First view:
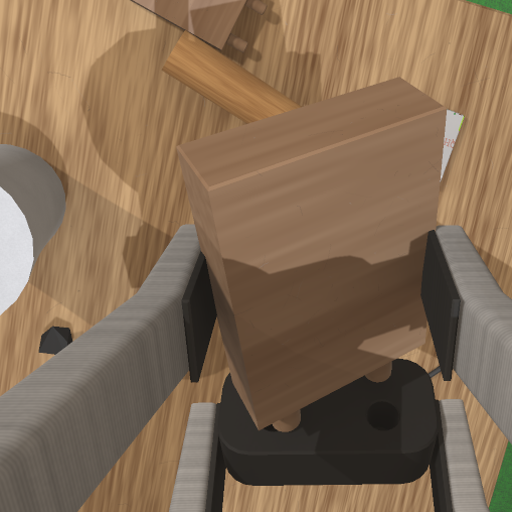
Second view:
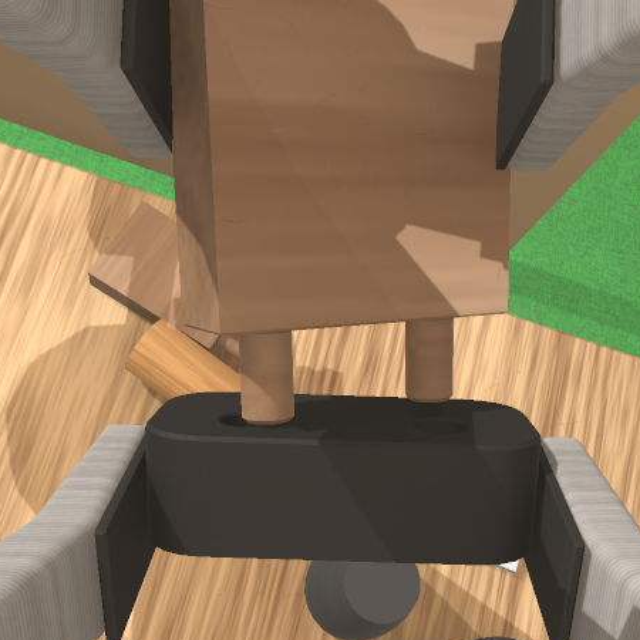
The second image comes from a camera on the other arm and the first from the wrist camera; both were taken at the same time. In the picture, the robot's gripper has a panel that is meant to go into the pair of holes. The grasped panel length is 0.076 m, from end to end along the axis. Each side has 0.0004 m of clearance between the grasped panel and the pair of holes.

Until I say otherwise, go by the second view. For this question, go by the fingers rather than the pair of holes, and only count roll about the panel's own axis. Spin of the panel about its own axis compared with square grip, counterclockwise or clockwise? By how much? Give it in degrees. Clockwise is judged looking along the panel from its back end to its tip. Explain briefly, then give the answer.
Across its tip, its midline runs from (245, 423) to (447, 396)
Square in the fingers, that would run from (237, 410) to (468, 406)
So it's rolled about 29° counterclockwise
Answer: 29° counterclockwise
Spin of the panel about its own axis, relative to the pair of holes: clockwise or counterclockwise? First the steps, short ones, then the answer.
Across its tip, its midline runs from (245, 423) to (447, 396)
Matched to the pair of holes, that would run from (237, 410) to (468, 406)
So it's rolled about 29° counterclockwise
Answer: counterclockwise
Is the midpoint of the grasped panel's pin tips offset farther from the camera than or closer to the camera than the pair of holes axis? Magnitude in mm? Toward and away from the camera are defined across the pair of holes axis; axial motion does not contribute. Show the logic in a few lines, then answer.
The second view: tip at (353, 408), pair of holes at (344, 422)
The first view: tip at (333, 395), pair of holes at (329, 415)
Let g be the gap along the axis, d the offset away from the second view's camera, and s the offset to the right in the second view
s ≈ 1.1 mm
In the second view it looks 1.9 mm out along the axis: 0.97 g + 0.26 d = 1.9
In the first view it looks 4.7 mm out along the axis: 0.51 g + 0.86 d + 0.02 s = 4.7
Solving: g = 0.6 mm, d = 5.1 mm
Answer: 5.1 mm farther
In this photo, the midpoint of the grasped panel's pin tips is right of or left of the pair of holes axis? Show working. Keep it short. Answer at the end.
Tip at (353, 408), pair of holes at (344, 422)
Gap along the axis ≈ 0.7 mm
Pushed straight in, it lands at (352, 413)
Its miss has a component of 7.7 px right
Scale that way ≈ 7.26 px/mm
Offset = 7.7 / 7.26 = 1.1 mm
Answer: right
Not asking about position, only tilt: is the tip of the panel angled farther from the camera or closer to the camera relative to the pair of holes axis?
closer
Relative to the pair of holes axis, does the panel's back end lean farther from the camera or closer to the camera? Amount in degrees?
2° farther
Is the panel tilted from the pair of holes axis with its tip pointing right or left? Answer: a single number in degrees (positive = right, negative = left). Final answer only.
3
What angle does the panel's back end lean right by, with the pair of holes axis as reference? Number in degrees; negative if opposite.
-3
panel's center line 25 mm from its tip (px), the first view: (329, 328)
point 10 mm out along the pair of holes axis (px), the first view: (329, 392)
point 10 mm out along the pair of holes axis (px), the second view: (347, 349)
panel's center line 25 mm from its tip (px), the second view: (349, 226)
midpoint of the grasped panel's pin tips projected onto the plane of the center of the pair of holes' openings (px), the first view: (333, 396)
